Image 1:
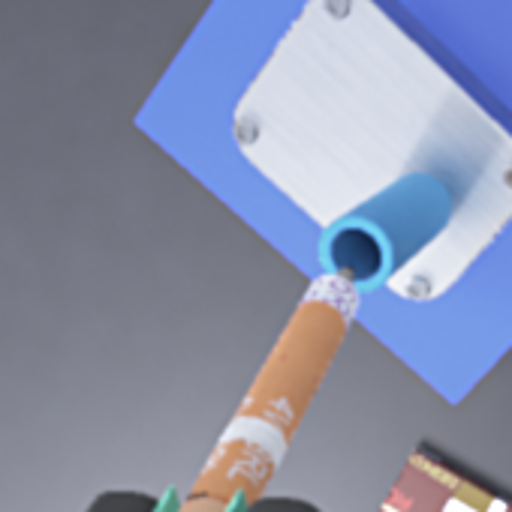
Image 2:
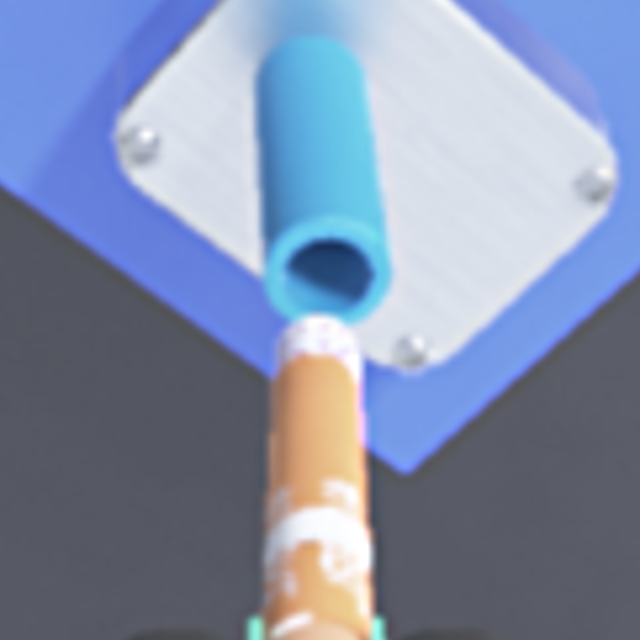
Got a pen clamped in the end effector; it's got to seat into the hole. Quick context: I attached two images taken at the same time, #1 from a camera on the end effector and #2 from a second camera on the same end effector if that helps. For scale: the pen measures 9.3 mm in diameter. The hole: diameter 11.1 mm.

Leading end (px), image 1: [350, 267]
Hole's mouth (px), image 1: [356, 254]
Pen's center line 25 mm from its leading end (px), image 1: [315, 332]
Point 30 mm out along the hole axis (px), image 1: [302, 295]
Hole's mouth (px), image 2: [328, 277]
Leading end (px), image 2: [316, 317]
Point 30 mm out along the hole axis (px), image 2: [342, 427]
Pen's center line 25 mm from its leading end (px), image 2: [316, 404]
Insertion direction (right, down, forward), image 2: [-0.05, -0.69, 0.72]
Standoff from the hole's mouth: 9 mm
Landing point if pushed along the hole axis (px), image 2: [313, 275]
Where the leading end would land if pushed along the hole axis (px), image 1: [365, 256]
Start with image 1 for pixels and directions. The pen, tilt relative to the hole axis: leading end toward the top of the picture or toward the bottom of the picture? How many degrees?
12° up
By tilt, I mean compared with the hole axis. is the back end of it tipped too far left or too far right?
right
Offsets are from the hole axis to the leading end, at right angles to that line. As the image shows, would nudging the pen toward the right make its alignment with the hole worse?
Yes
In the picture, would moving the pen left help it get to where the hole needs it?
Yes
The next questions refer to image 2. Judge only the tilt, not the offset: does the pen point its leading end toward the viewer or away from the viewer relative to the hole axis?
Away
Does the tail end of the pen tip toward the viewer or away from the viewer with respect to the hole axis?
Toward
